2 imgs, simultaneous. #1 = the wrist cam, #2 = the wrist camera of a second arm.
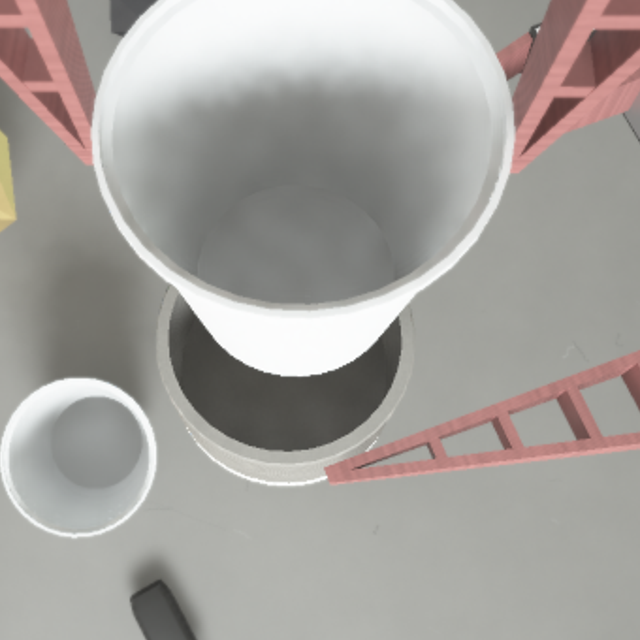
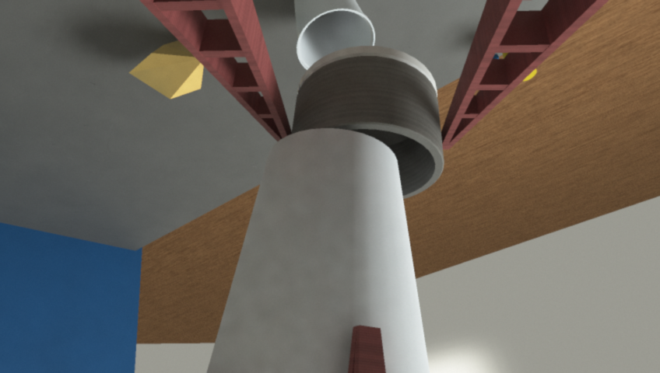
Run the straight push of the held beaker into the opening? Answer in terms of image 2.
No. Shift the held beaker 11 mm right and 6 mm away from the camera. Then push it straight in.
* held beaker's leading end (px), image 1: (294, 275)
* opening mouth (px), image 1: (283, 334)
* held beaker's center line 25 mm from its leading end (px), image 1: (295, 227)
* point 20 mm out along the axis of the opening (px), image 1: (283, 302)
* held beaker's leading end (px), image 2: (332, 167)
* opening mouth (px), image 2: (364, 171)
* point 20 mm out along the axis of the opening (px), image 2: (362, 225)
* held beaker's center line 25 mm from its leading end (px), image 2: (327, 239)
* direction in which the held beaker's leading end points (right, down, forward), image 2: [0.06, -0.88, 0.46]
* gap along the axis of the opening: 2 mm
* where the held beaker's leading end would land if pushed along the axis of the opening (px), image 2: (332, 160)
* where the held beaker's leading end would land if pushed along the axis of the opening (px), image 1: (294, 279)
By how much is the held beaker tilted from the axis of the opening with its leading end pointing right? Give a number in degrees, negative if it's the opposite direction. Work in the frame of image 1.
0
